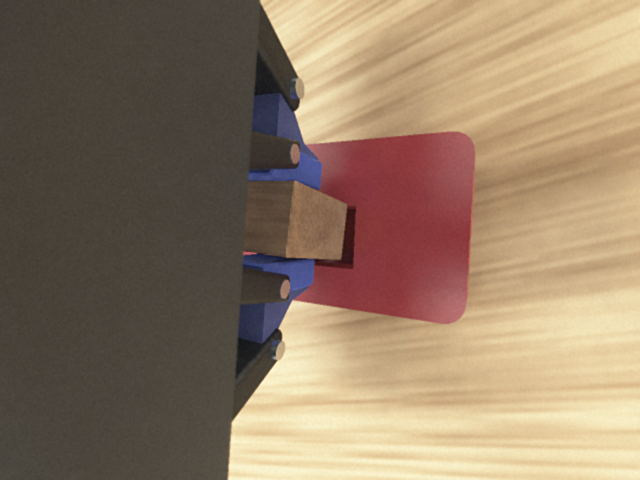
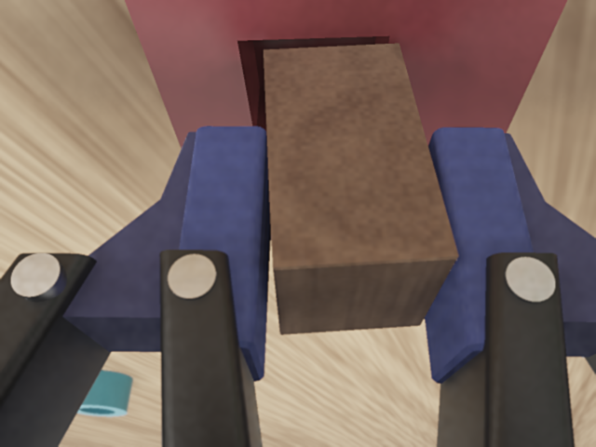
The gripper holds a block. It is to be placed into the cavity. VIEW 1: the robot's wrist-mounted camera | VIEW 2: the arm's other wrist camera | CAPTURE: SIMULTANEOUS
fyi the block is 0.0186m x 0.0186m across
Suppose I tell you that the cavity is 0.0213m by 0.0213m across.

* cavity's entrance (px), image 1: x=326, y=236
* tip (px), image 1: x=319, y=229
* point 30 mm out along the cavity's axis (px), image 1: x=278, y=236
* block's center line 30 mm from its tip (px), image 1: x=268, y=218
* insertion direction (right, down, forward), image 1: [0.44, -0.01, 0.90]
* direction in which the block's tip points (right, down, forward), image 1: [0.45, 0.07, 0.89]
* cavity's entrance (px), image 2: x=314, y=95
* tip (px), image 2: x=328, y=97
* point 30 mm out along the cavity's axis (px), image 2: x=314, y=265
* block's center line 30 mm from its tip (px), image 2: x=353, y=272
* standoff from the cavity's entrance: 2.1 mm
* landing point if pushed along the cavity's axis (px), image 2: x=328, y=87
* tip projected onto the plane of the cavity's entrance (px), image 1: x=322, y=229
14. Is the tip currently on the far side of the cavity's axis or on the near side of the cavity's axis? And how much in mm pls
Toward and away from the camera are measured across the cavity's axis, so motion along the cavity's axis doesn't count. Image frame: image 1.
far side, 1.5 mm
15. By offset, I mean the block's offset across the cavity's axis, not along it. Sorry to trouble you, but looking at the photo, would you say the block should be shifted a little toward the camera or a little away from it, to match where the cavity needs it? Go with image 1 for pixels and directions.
toward
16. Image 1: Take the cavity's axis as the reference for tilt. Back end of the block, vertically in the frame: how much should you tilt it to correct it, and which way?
5°, down
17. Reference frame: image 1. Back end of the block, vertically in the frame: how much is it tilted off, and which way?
5°, up
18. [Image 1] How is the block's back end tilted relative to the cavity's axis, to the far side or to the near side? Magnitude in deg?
far side, 1°
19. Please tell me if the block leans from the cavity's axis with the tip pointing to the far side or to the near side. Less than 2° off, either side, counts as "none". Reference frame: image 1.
none
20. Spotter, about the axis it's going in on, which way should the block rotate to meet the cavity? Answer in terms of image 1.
Counterclockwise
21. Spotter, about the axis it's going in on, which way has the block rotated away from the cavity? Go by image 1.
Clockwise
